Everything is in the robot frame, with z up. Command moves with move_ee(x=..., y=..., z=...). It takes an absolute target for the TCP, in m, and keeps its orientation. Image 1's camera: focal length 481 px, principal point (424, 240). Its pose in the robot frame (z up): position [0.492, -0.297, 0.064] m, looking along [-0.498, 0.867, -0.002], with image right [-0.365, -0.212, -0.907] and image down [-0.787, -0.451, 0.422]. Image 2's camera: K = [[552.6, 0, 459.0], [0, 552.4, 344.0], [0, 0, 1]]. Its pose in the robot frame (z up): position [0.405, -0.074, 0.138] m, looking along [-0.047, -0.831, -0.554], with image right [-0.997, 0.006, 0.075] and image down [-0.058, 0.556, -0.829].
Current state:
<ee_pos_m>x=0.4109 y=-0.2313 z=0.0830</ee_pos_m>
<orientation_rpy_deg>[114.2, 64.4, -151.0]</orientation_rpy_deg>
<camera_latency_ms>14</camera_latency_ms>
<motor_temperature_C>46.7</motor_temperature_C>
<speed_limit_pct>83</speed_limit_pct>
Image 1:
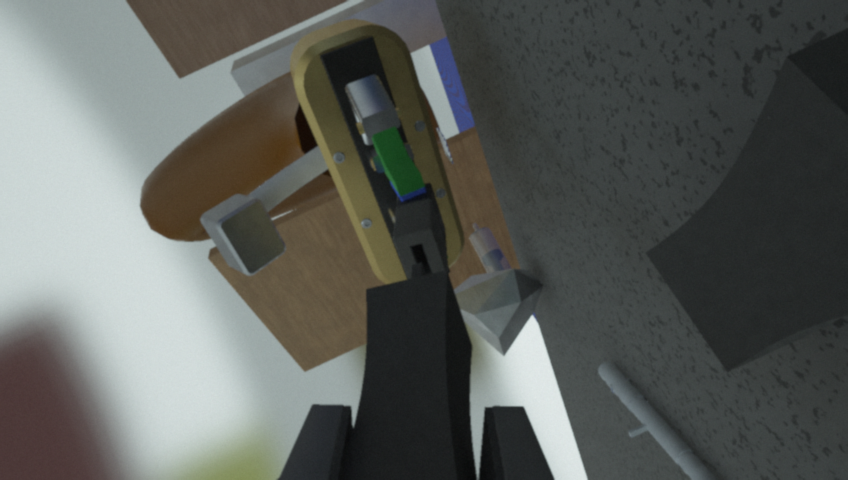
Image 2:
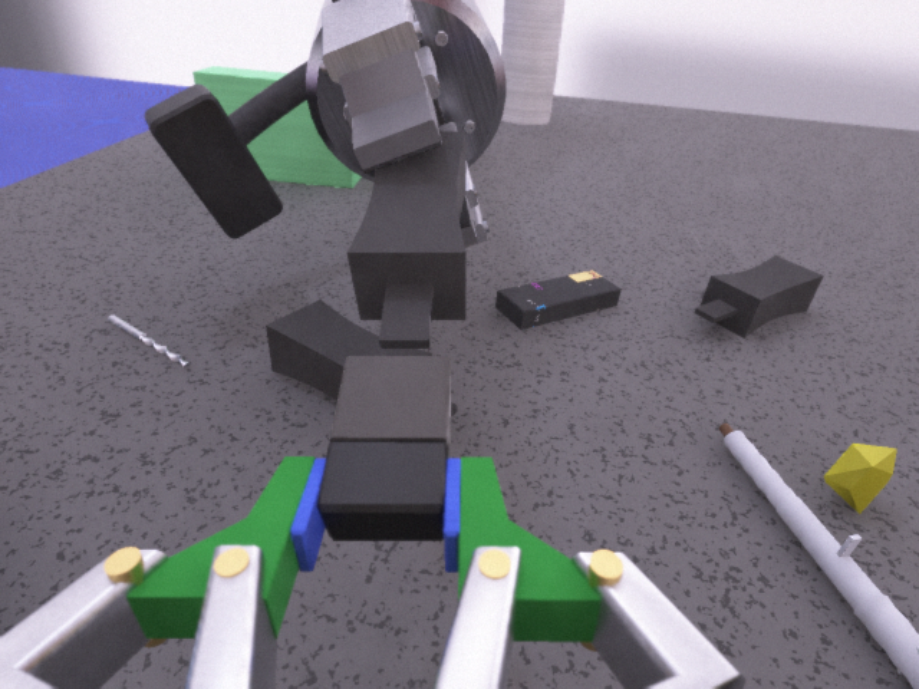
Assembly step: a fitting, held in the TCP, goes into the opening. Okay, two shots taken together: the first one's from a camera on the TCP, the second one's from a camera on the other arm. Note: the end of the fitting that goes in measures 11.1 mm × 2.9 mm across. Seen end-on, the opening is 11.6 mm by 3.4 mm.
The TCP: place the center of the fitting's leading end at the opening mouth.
move_ee(x=0.4110, y=-0.2225, z=0.0811)
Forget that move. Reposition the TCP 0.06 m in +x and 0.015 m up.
move_ee(x=0.4709, y=-0.2313, z=0.0980)
